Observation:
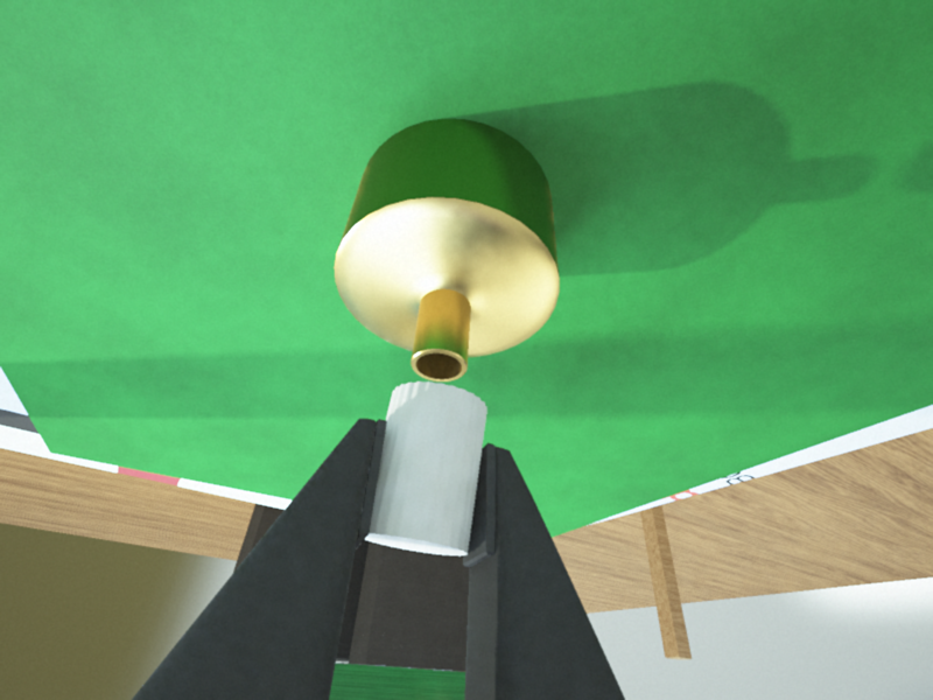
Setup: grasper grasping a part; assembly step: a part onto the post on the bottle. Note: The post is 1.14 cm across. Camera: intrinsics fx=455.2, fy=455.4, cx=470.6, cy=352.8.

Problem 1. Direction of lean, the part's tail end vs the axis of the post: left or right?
left

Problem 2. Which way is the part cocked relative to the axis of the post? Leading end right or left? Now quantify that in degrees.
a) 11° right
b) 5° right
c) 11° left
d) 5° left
b

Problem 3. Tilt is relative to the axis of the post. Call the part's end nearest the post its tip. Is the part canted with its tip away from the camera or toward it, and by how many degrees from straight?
Tip toward the camera, 7°

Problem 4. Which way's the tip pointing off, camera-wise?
Toward the camera.

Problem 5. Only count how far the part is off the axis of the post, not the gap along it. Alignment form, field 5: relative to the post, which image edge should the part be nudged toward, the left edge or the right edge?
Left edge

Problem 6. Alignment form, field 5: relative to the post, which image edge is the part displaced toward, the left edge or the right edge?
Right edge

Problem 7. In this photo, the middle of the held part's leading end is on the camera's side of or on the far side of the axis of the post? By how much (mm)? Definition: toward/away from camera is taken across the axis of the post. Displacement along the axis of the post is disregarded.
3.1 mm to the camera's side

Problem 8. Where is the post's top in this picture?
(438, 366)

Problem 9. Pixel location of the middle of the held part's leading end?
(439, 403)

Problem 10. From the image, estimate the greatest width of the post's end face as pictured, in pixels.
57

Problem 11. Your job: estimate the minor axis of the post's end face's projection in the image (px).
32

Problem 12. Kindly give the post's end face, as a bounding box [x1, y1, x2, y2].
[410, 350, 467, 382]

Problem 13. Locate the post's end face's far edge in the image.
(437, 381)

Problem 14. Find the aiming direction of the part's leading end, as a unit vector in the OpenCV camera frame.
[0.14, -0.86, 0.48]

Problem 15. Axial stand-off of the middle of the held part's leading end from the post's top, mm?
10.0 mm

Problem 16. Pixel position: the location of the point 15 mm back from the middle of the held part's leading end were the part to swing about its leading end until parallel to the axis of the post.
(431, 483)

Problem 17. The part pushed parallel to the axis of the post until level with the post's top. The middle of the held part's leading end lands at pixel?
(444, 358)

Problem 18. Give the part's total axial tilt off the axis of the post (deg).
9
